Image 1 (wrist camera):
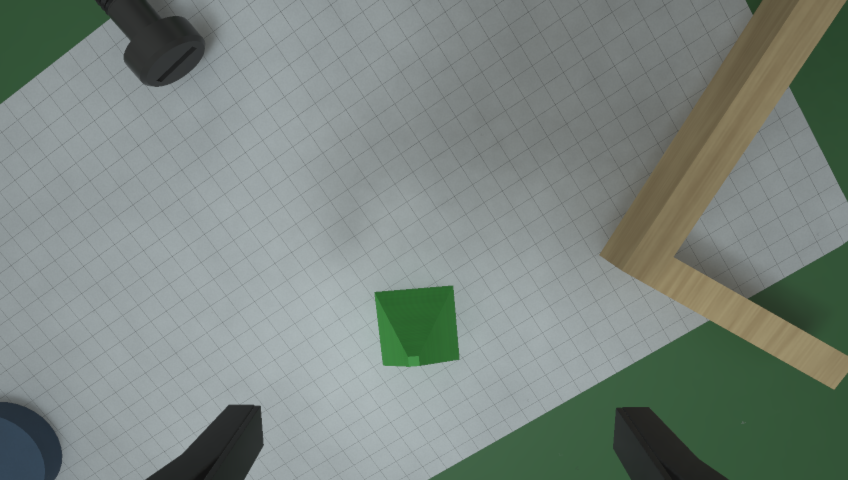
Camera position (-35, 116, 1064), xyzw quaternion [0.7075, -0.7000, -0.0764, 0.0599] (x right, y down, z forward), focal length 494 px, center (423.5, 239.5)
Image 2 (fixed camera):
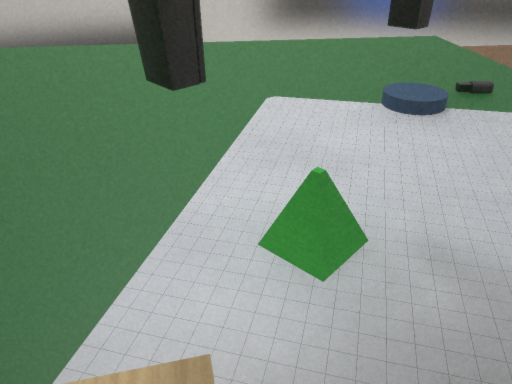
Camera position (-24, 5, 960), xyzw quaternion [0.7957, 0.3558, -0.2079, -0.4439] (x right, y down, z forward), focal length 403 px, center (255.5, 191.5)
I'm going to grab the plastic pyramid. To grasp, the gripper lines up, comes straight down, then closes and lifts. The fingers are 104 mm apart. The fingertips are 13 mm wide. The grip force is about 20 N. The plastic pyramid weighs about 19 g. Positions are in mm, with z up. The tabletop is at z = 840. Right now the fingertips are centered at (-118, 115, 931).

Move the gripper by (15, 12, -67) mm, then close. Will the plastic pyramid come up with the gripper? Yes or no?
No

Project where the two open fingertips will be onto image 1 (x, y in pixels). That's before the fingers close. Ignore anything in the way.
(287, 303) and (532, 303)

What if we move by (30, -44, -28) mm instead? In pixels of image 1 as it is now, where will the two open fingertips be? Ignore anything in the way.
(414, 301) and (724, 301)

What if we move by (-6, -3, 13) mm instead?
(258, 470) and (641, 474)

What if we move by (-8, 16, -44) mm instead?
(261, 380) and (529, 381)

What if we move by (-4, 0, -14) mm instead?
(278, 413) and (597, 415)

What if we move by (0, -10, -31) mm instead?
(320, 377) and (611, 378)

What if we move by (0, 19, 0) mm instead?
(198, 423) and (547, 426)

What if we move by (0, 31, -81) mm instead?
(256, 325) and (482, 325)

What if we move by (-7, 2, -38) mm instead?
(292, 385) and (570, 386)
